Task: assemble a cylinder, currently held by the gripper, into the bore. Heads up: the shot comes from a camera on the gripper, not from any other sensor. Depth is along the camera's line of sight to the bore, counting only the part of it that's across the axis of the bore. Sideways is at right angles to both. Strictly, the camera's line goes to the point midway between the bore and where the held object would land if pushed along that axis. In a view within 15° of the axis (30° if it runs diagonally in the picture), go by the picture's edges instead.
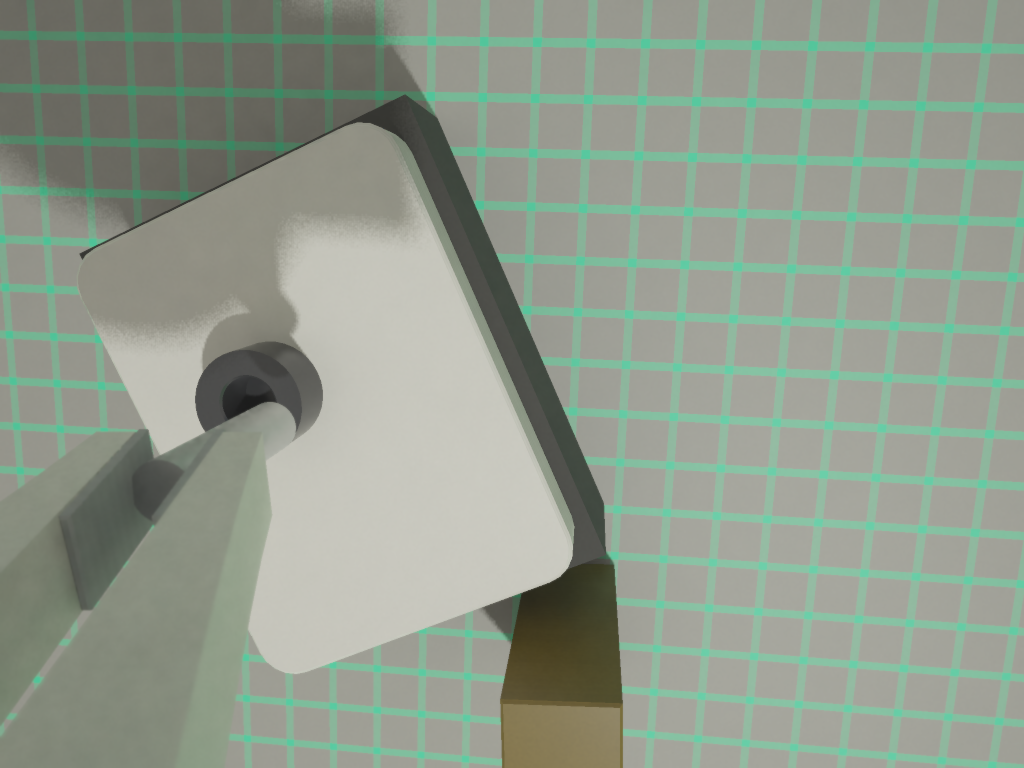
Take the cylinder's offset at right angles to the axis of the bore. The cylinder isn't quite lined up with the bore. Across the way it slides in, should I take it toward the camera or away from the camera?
away
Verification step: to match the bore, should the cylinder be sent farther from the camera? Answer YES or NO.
YES
